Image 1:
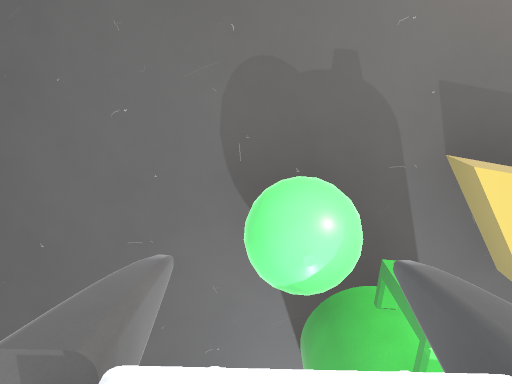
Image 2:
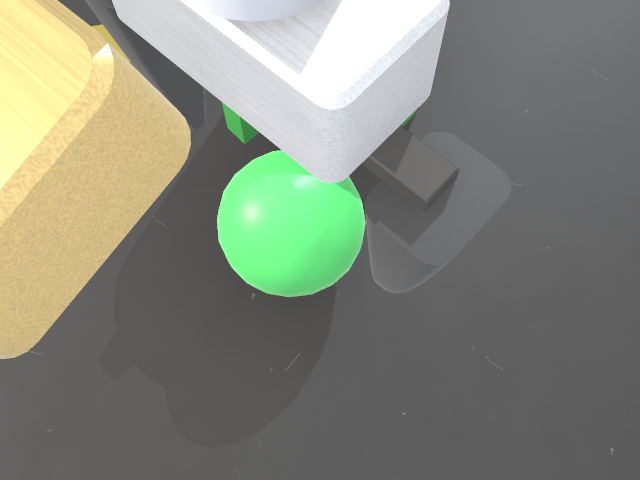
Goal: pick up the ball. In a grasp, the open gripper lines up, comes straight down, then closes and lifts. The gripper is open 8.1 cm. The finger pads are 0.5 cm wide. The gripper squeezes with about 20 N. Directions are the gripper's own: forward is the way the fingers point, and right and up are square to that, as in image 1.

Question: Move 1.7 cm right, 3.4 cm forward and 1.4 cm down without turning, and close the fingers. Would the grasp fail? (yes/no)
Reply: yes
